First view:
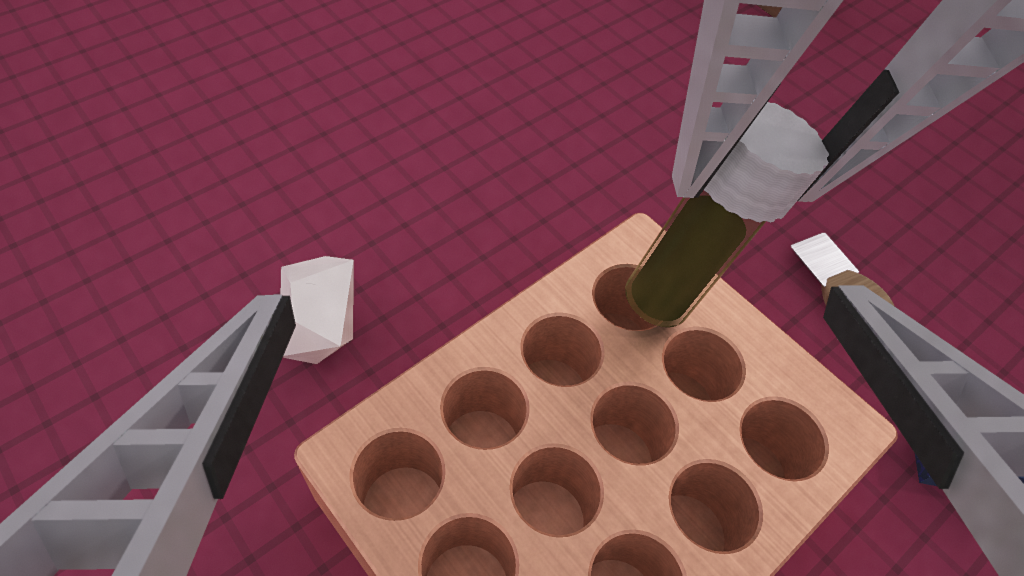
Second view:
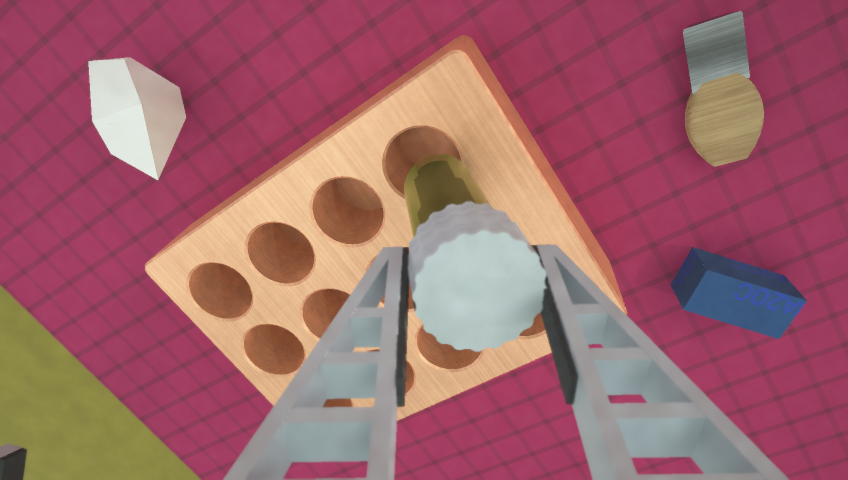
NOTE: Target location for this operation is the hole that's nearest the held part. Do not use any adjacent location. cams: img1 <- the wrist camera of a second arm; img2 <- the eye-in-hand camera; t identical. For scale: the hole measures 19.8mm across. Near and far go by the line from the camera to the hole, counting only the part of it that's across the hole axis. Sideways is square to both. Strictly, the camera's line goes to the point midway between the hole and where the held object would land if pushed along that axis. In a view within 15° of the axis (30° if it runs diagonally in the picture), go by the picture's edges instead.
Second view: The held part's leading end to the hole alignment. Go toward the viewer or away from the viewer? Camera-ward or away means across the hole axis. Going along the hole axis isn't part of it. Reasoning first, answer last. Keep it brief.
The second view: leading end at (438,187), hole at (422,165)
The first view: leading end at (655,300), hole at (631,296)
Let g be the gap along the axis, d the offset away from the second view's camera, and s the offset to the right in the second view
s ≈ 5.6 mm
In the second view it looks 3.6 mm out along the axis: 0.35 g + 0.94 d - 0.05 s = 3.6
In the first view it looks 1.1 mm out along the axis: 0.58 g - 0.8 d + 0.17 s = 1.1
Solving: g = 3.9 mm, d = 2.7 mm
So: Toward
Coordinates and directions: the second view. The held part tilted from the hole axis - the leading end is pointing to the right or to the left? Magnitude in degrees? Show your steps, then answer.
Leading end at (438,187)
50 mm back along its center line: (473,275)
If it were straight, that would be at (409,291)
The difference has a component of 55.0 px to the right
At about 5.76 px/mm, that's 55.0 / 5.76 = 9.5 mm
Its back end leans asin(9.5 / 50) = 11° that way, so its leading end points to the left
So: 11° left
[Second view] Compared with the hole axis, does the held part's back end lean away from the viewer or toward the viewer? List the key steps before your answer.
Leading end at (438,187)
50 mm back along its center line: (473,275)
If it were straight, that would be at (409,291)
The difference has a component of 30.6 px toward the viewer
At about 4.95 px/mm, that's 30.6 / 4.95 = 6.2 mm
Its back end leans asin(6.2 / 50) = 7° that way, so its leading end points away from the viewer
So: Toward
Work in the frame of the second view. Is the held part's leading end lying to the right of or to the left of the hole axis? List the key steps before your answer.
Leading end at (438,187), hole at (422,165)
Gap along the axis ≈ 4.0 mm
Pushed straight in, it lands at (440,182)
Its miss has a component of 21.7 px to the right
Scale that way ≈ 3.88 px/mm
Offset = 21.7 / 3.88 = 5.6 mm
So: Right
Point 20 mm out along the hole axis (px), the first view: (649,251)
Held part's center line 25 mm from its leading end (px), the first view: (702,237)
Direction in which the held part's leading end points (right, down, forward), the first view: [-0.27, 0.60, 0.75]
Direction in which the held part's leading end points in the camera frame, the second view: [-0.10, -0.39, 0.92]
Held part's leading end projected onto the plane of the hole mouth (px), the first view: (652,309)
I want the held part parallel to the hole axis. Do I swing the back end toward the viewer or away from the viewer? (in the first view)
Toward
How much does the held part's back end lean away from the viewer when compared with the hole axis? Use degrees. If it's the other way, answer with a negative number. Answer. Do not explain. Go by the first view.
+10
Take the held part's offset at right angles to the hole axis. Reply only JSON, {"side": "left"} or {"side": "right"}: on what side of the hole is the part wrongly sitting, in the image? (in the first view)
{"side": "right"}
